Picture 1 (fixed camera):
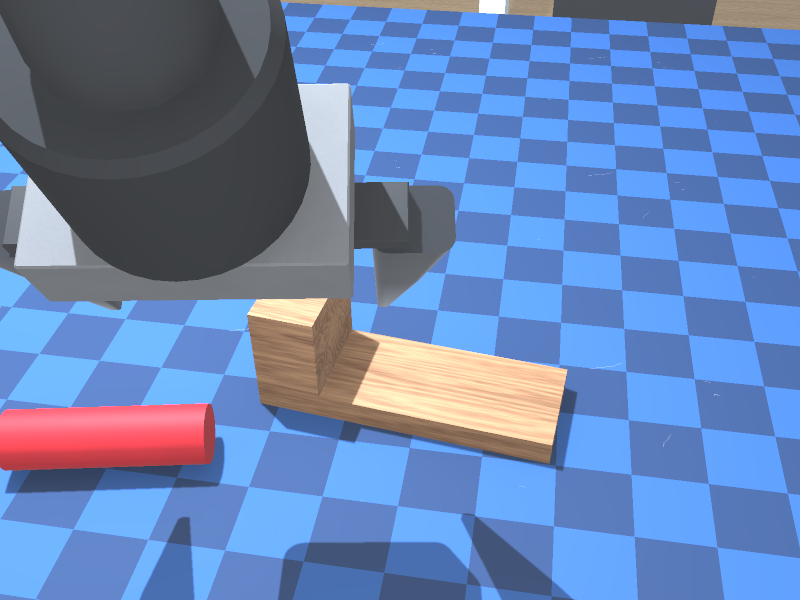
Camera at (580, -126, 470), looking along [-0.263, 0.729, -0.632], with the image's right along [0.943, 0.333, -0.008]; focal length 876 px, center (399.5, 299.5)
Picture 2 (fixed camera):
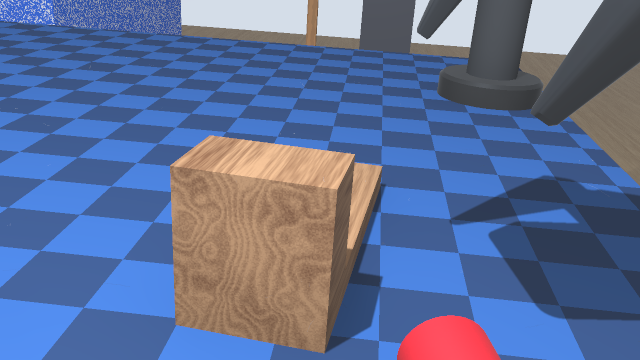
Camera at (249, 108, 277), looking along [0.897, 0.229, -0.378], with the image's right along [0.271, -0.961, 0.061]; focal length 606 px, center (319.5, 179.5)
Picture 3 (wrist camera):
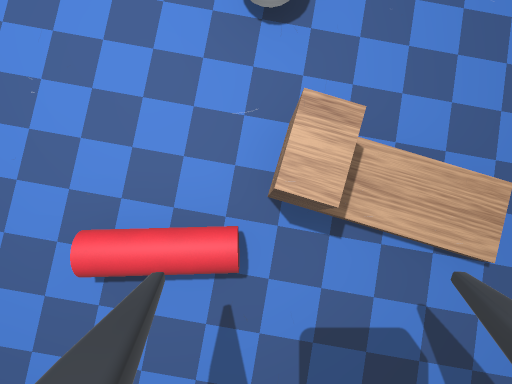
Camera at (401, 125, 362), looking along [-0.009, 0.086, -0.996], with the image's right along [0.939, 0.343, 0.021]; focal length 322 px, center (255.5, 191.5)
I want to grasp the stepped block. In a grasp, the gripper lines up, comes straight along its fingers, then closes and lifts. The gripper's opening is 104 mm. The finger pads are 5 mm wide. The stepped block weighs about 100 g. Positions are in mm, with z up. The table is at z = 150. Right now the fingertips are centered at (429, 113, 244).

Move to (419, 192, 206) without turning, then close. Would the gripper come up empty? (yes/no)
no

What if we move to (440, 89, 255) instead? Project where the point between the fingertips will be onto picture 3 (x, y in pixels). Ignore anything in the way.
(323, 364)

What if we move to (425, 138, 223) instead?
(312, 209)

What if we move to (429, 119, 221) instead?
(303, 254)

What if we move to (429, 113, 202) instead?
(293, 261)

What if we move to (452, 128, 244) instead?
(382, 257)

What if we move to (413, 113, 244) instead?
(269, 261)

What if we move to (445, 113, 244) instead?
(352, 292)

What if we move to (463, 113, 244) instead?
(398, 309)
